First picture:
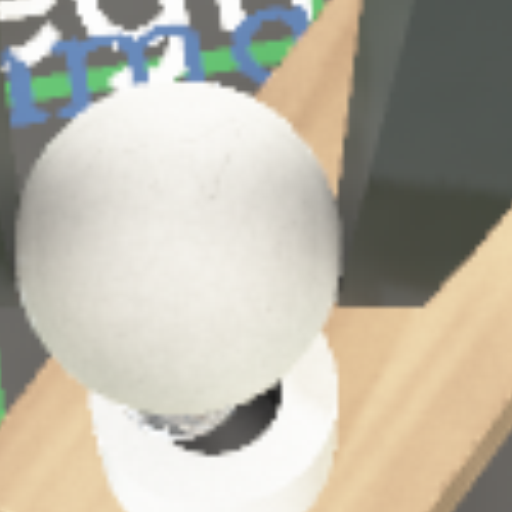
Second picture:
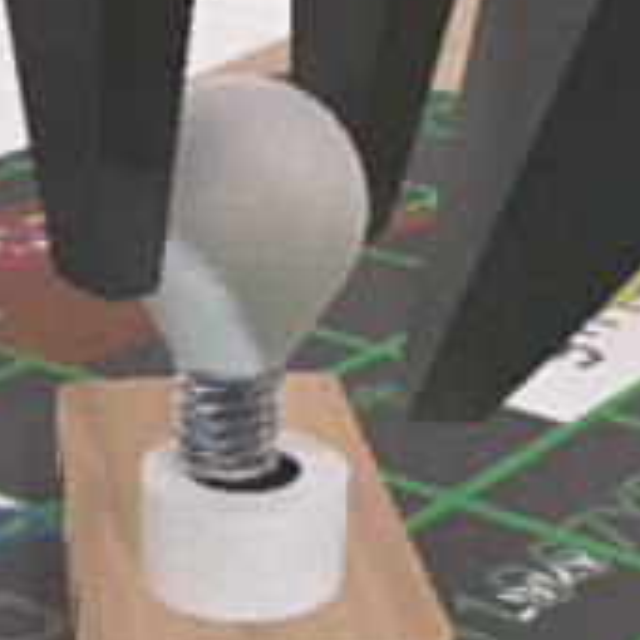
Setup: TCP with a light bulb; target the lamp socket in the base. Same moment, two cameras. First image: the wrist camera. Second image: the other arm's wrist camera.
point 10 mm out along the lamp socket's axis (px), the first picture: (209, 346)
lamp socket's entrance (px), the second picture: (244, 468)
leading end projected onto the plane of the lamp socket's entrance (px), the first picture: (179, 390)
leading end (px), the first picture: (178, 382)
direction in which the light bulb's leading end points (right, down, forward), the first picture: [0.00, 0.24, 0.97]

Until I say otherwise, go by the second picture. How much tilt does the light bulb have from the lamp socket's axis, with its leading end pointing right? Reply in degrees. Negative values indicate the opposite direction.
-2

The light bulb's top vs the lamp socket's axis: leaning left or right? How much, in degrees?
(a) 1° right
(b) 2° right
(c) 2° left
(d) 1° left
b

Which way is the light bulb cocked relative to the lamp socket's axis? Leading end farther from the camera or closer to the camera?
closer
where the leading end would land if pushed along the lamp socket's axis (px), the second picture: (223, 476)
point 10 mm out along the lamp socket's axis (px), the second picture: (246, 384)

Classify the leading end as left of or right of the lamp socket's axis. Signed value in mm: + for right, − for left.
-2.3

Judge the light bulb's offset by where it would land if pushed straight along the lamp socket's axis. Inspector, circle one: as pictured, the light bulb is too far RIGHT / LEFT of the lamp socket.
Left
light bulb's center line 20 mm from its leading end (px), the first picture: (178, 289)
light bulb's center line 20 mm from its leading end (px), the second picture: (234, 281)
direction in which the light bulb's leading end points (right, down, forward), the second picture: [-0.04, 0.85, 0.53]
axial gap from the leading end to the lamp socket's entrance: 2.0 mm

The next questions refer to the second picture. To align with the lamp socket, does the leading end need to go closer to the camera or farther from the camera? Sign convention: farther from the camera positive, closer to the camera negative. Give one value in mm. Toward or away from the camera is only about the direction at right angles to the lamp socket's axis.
2.2

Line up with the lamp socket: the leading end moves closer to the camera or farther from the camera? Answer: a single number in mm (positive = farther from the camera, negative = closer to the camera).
2.2
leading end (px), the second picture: (223, 459)
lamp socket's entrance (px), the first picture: (213, 389)

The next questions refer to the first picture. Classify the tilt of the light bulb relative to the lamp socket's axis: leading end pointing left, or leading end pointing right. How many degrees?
3° left
